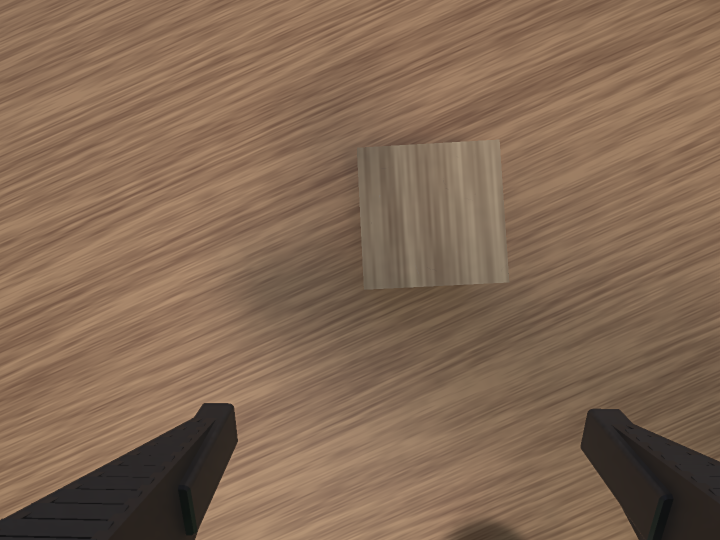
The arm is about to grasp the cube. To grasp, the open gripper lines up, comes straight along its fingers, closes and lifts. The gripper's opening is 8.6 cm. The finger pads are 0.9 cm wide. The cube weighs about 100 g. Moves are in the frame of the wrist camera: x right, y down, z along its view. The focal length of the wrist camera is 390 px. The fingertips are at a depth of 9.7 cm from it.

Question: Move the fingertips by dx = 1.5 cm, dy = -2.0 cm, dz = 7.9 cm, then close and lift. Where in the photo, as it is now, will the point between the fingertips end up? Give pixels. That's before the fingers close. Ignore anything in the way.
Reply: (419, 312)

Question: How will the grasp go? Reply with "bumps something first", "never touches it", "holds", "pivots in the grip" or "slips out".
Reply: never touches it

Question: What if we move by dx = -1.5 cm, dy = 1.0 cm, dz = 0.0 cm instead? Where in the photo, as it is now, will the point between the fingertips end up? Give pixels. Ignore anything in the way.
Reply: (349, 465)

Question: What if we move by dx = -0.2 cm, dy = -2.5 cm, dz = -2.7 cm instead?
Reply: (415, 348)

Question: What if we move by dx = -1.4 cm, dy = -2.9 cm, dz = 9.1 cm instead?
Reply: (354, 290)
